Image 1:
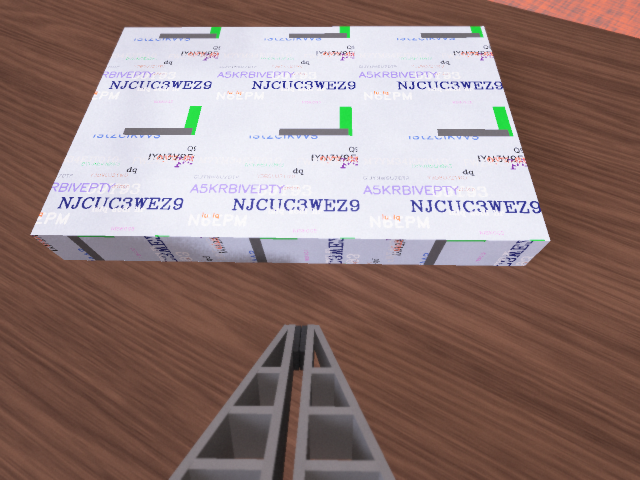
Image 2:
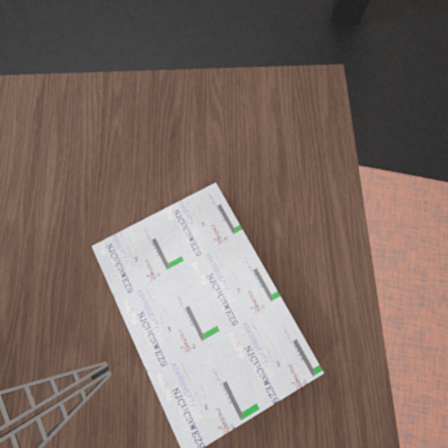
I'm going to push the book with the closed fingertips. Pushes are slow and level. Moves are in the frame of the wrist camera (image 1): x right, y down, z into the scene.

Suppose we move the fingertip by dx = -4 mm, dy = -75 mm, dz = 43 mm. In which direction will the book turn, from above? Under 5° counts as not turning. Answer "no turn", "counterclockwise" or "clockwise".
no turn
